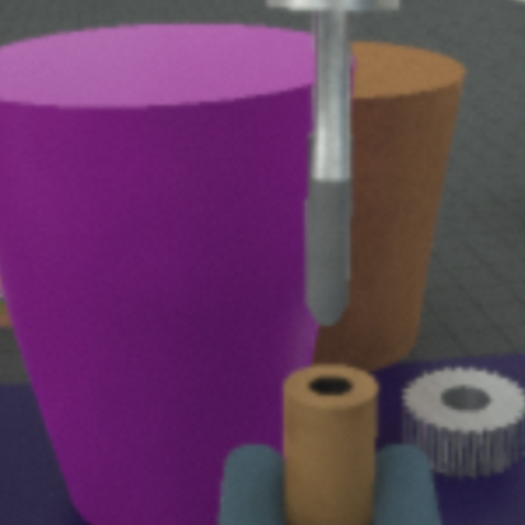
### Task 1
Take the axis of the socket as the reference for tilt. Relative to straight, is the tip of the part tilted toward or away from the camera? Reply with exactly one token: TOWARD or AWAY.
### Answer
TOWARD
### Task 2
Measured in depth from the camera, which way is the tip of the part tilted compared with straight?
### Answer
Toward the camera
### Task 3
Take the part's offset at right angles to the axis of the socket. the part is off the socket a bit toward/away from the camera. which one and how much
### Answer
toward, 2 mm
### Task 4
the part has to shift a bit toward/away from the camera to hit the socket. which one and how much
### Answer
away, 2 mm
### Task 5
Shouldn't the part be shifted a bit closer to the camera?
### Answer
No
